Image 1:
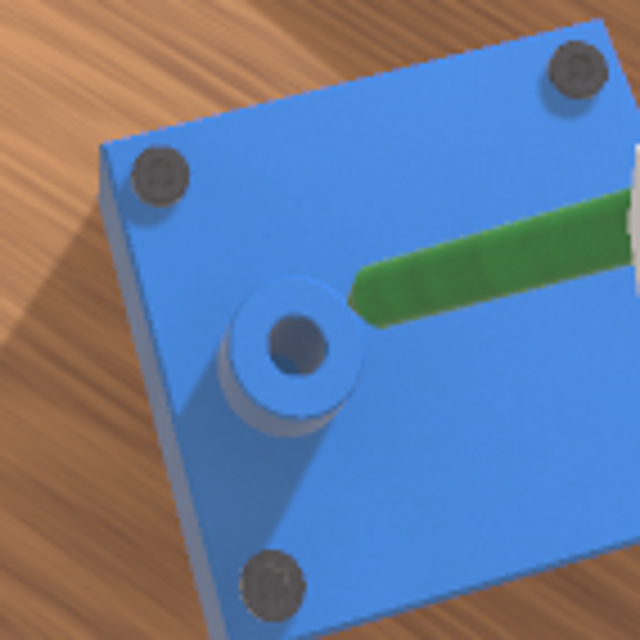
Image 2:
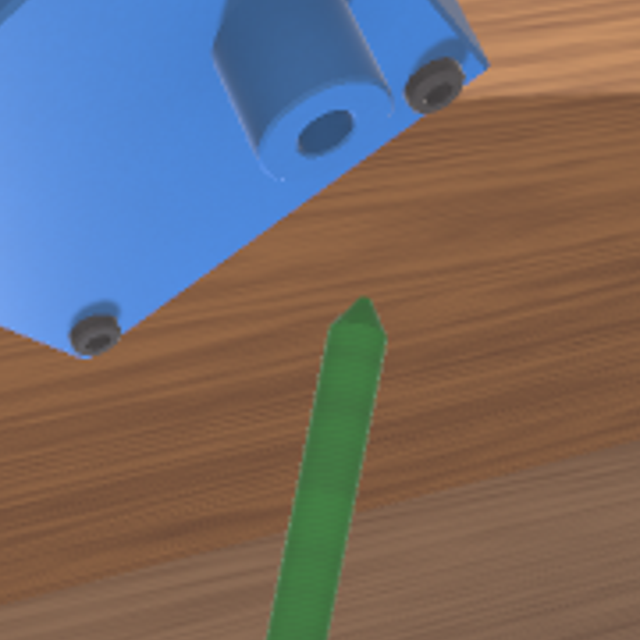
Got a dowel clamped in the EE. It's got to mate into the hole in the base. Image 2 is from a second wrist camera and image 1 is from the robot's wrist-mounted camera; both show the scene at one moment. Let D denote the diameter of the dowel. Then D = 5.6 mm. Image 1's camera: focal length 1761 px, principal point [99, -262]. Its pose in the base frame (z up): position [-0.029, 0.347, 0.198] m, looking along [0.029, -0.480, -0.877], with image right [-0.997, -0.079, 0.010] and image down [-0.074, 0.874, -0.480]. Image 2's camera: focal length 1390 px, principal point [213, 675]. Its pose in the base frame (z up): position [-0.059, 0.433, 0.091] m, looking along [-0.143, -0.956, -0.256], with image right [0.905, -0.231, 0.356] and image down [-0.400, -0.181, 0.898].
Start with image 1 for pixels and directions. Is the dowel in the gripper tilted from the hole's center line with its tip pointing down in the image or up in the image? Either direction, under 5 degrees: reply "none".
none

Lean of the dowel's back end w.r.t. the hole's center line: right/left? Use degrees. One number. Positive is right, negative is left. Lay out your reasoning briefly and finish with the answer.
Tip at [351, 303]
30 mm back along its center line: [605, 233]
If it were straight, that would be at [404, 225]
The difference has a component of 216.5 px right
At about 12.75 px/mm, that's 216.5 / 12.75 = 17.0 mm
Its back end leans asin(17.0 / 30) = 35° that way, so its tip points left
Answer: 35

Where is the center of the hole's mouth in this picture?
[296, 346]

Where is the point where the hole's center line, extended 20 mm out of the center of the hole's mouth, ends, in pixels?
[320, 306]

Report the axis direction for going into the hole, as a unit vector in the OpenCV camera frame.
[-0.01, 0.48, 0.88]

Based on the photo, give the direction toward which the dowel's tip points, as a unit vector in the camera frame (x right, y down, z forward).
[-0.57, 0.41, 0.71]

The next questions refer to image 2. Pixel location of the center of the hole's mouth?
[327, 134]

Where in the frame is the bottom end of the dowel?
[364, 299]

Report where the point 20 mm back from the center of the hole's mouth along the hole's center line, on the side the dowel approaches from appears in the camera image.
[409, 309]

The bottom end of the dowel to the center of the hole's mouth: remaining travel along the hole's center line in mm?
16.6 mm

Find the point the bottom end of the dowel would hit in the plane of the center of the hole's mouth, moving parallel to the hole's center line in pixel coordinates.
[298, 156]

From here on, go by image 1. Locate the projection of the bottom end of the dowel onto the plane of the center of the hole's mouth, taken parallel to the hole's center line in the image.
[328, 336]

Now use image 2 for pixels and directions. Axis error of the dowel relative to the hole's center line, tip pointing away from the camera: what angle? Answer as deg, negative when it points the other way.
-1

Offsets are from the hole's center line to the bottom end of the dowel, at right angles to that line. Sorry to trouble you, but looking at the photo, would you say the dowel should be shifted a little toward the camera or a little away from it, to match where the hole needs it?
toward

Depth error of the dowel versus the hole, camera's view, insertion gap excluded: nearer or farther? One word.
farther
